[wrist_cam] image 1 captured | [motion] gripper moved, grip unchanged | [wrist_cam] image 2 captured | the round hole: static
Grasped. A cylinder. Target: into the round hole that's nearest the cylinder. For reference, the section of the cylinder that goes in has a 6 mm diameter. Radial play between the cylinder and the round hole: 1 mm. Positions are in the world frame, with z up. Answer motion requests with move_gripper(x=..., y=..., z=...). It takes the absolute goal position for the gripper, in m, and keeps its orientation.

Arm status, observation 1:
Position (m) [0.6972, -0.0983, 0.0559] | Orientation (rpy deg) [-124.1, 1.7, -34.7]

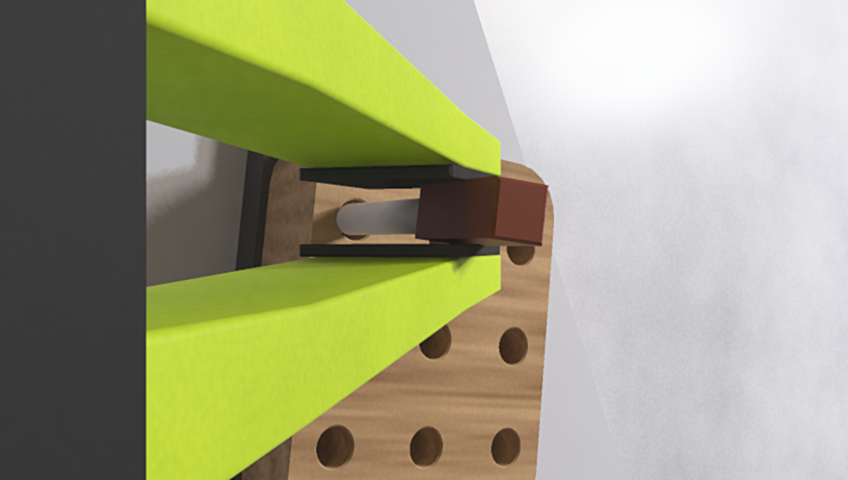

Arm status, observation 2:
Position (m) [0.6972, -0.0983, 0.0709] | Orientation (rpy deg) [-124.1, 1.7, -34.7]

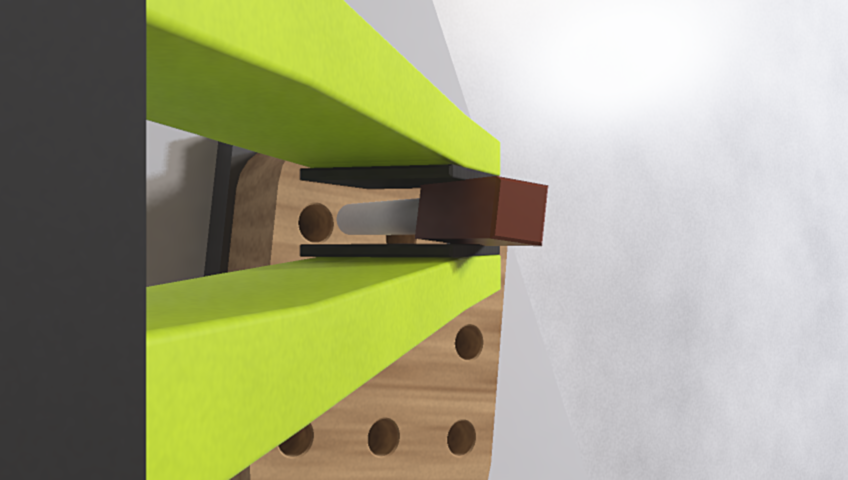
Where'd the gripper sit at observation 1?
[0.6972, -0.0983, 0.0559]
